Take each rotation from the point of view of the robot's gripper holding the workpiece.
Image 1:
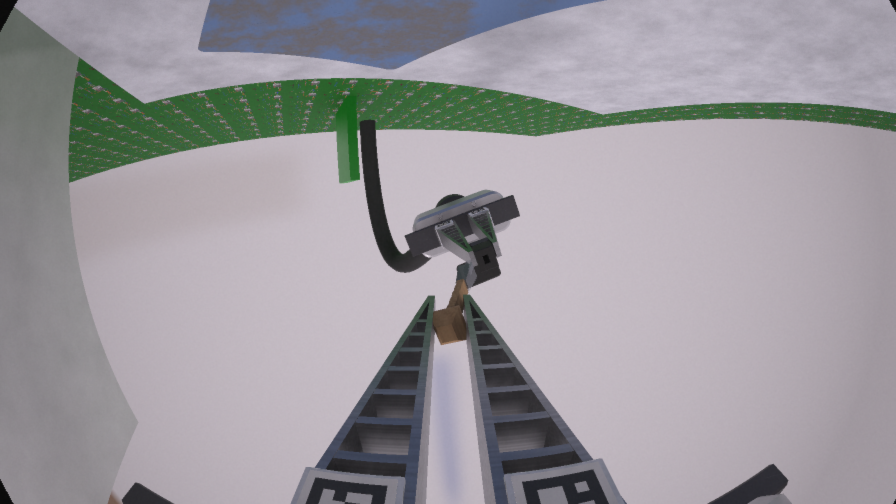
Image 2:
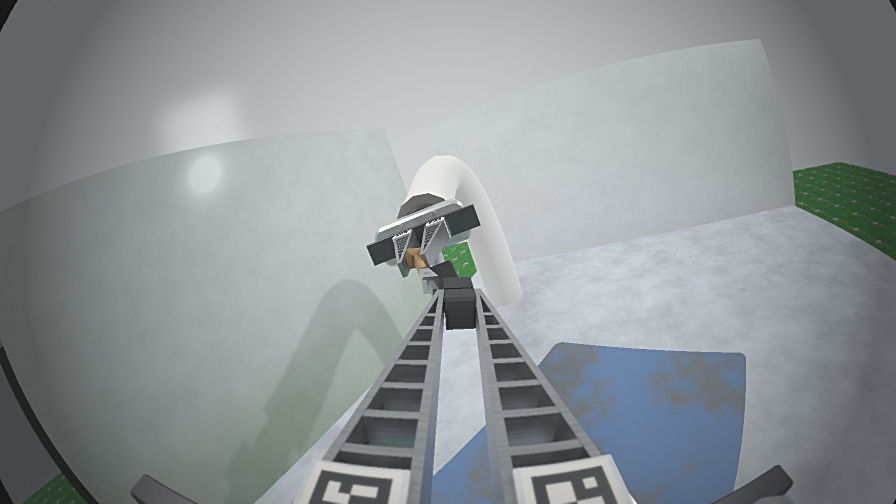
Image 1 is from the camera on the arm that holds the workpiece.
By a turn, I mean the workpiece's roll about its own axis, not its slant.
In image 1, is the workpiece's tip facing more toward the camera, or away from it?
away

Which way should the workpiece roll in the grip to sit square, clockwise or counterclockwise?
clockwise

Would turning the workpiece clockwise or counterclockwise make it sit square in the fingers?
clockwise
